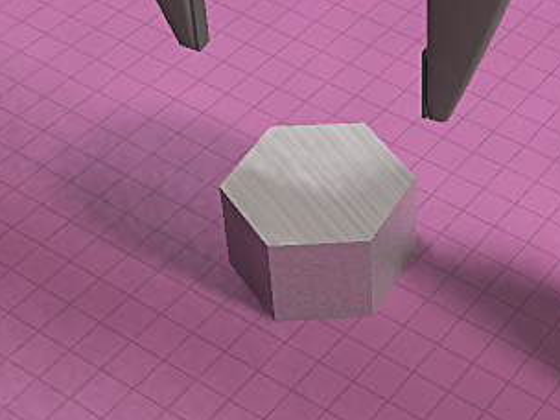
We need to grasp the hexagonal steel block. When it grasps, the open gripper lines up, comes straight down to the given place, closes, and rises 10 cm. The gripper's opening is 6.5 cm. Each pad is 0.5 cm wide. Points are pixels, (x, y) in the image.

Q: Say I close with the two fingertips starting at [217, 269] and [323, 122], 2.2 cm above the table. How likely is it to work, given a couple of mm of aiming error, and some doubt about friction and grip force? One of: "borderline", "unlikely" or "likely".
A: borderline
